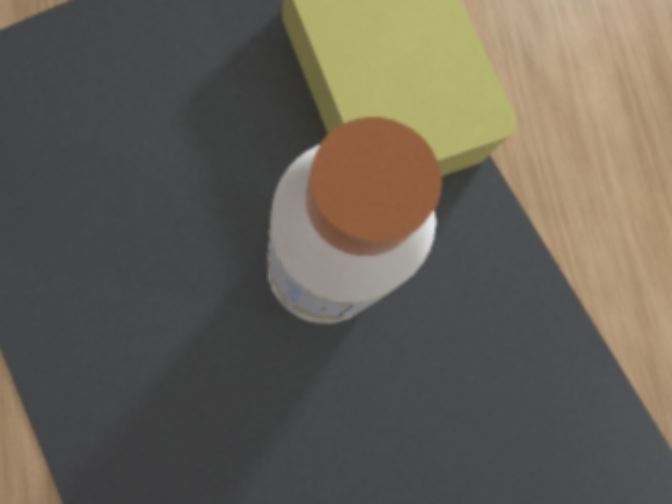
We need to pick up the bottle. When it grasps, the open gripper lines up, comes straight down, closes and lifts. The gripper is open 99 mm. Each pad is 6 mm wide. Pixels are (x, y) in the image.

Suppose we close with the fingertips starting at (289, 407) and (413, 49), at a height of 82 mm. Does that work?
Yes
